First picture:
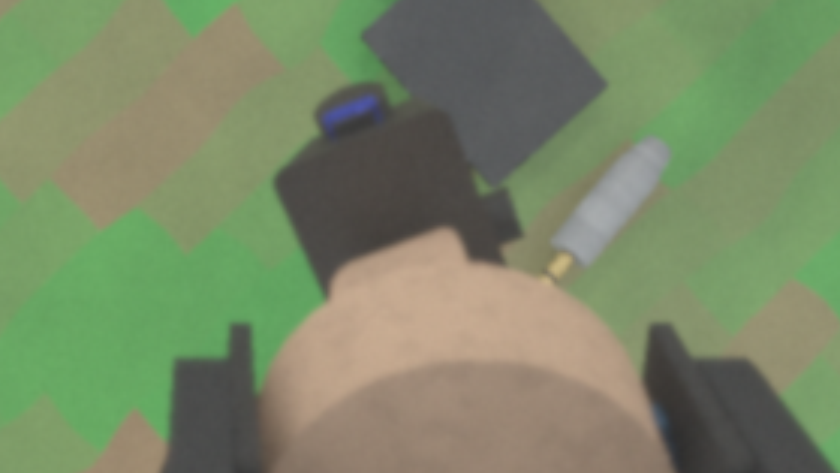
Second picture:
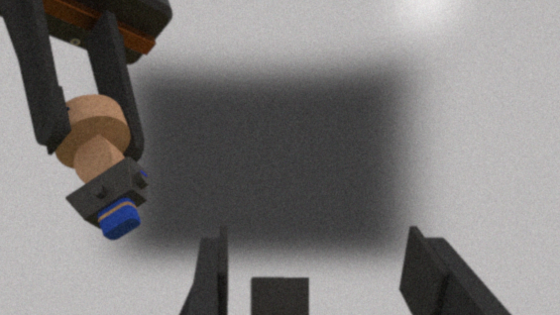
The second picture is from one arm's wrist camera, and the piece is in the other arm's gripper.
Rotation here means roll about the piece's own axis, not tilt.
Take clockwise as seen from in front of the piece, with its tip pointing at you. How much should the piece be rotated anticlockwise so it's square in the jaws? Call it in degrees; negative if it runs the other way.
+24
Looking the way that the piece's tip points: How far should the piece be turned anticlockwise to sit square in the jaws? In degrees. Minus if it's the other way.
-24
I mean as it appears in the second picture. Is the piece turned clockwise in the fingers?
Yes
